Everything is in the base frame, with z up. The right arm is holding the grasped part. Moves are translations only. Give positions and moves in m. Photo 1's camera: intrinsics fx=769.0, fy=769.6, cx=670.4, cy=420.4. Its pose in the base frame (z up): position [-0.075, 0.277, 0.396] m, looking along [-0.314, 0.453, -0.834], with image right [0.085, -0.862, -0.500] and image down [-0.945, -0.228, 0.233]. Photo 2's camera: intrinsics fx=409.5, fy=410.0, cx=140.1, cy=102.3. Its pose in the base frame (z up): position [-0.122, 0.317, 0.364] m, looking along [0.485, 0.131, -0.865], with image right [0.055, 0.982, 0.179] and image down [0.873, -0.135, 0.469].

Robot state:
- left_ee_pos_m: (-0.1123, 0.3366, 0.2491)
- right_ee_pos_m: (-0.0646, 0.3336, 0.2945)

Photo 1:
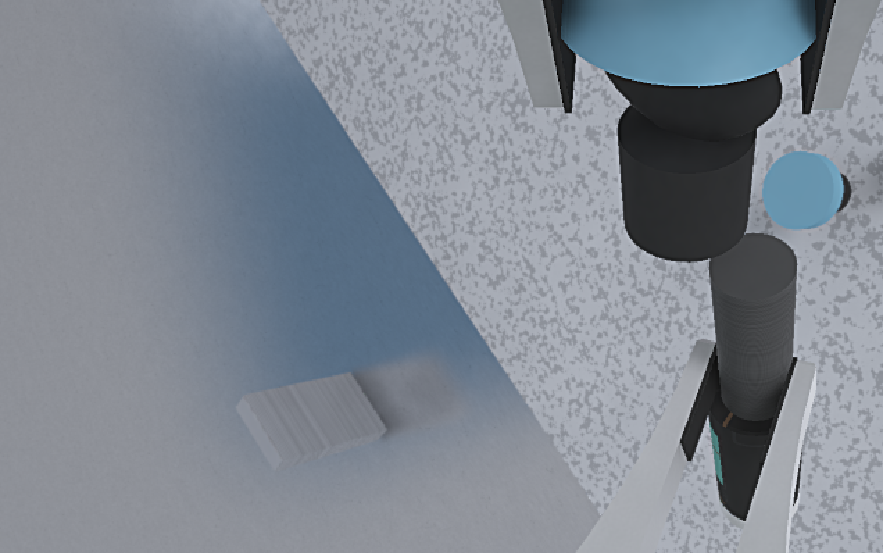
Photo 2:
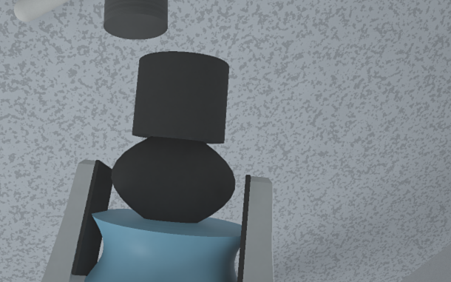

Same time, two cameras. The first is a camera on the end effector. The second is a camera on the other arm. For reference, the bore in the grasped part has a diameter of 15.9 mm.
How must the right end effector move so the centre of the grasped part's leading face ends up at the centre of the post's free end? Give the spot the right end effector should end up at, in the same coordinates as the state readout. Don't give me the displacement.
(-0.0715, 0.3242, 0.2861)
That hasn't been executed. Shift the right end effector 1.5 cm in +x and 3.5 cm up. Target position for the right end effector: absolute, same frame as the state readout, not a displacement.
(-0.0496, 0.3336, 0.3295)
